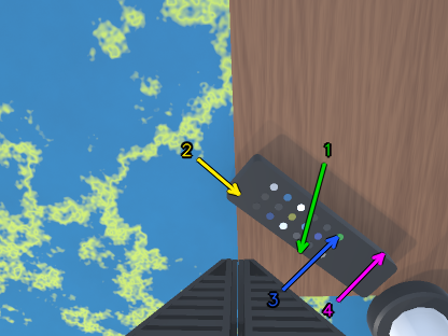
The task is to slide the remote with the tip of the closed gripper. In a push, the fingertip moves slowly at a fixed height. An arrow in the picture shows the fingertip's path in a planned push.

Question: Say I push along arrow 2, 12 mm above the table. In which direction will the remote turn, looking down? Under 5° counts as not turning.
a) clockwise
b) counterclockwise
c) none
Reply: c
